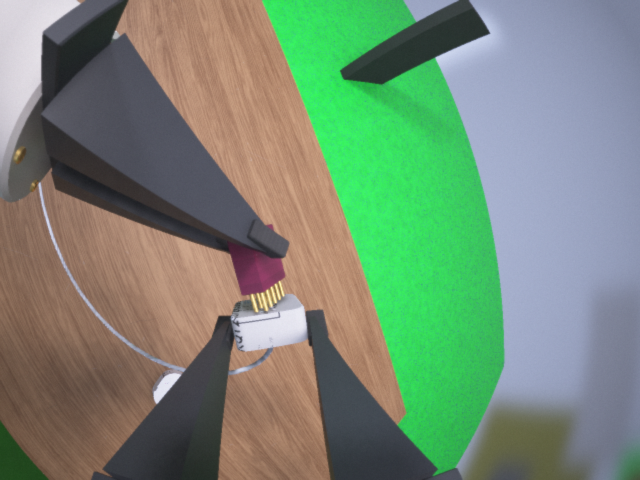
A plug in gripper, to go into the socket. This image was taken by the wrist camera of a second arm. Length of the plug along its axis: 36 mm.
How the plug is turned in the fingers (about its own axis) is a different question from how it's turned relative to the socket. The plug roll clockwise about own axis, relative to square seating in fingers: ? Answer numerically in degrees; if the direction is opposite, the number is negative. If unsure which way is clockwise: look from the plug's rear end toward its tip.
-25

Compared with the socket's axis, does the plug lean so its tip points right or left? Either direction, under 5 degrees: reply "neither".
right

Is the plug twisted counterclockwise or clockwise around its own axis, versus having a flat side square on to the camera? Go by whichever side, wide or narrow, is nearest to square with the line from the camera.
clockwise

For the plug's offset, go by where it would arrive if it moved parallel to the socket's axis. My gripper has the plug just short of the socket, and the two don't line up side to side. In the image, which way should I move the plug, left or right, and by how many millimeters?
Left, 2 mm

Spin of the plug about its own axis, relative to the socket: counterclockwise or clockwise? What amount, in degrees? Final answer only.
clockwise, 28 degrees

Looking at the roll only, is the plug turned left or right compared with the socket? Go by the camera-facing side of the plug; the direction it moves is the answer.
left

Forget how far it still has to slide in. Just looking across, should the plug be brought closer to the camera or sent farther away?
farther away

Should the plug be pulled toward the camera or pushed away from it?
pushed
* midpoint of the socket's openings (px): [267, 305]
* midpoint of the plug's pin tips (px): [270, 303]
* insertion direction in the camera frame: [0.13, 0.99, 0.03]
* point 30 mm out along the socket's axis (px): [258, 245]
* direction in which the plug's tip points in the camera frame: [0.24, 0.97, 0.06]
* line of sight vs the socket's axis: 76 degrees
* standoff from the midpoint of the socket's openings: 0.2 cm
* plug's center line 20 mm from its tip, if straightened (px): [264, 261]
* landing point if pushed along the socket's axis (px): [271, 308]
